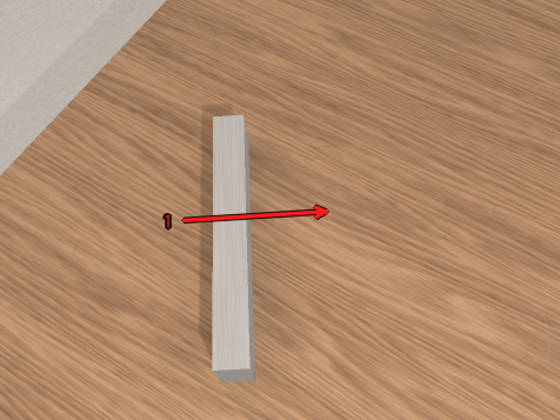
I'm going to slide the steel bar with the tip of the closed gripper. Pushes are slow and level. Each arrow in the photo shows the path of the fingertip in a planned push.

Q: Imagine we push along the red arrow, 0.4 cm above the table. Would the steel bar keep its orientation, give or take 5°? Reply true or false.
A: false
